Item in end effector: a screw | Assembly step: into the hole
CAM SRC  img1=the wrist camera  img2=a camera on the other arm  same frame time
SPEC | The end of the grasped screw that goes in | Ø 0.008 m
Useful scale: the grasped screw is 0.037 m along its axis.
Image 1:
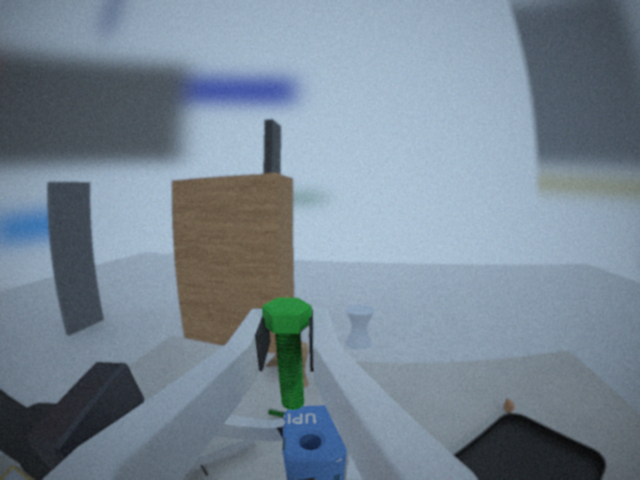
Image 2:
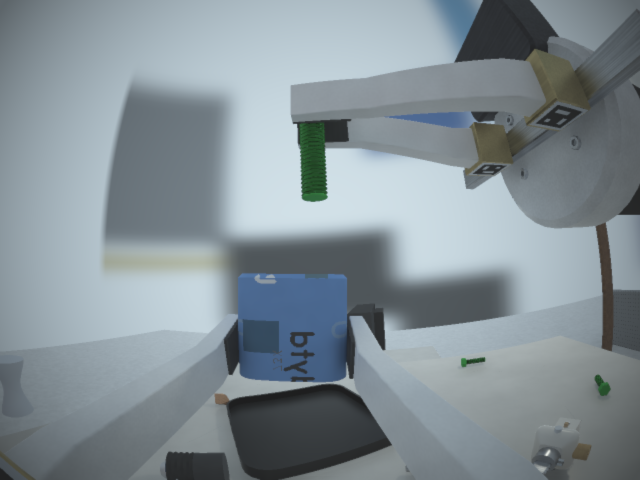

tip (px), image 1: [293, 403]
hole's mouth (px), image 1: [310, 439]
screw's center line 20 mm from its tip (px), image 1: [289, 354]
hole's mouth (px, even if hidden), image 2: [311, 274]
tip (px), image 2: [314, 198]
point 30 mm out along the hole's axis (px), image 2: [312, 179]
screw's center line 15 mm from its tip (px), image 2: [312, 152]
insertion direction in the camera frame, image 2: [0.00, 0.99, -0.14]
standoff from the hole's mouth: 22.1 mm
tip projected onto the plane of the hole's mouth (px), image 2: [314, 274]
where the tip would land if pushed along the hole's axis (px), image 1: [296, 441]
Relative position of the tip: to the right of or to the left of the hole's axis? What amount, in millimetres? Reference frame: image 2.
0.9 mm right
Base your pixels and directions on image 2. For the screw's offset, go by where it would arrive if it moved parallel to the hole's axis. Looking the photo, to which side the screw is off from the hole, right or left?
Right
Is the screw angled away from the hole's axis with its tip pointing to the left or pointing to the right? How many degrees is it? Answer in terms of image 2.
3° right
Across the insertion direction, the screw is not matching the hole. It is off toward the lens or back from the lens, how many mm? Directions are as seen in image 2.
Toward the lens, 5.3 mm.
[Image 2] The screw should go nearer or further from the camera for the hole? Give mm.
Further, 5.3 mm.
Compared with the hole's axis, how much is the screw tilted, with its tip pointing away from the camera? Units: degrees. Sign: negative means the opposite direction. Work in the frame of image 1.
-3
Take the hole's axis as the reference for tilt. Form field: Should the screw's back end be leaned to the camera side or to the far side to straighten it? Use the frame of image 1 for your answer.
The back end should be leaned 3° to the camera side.
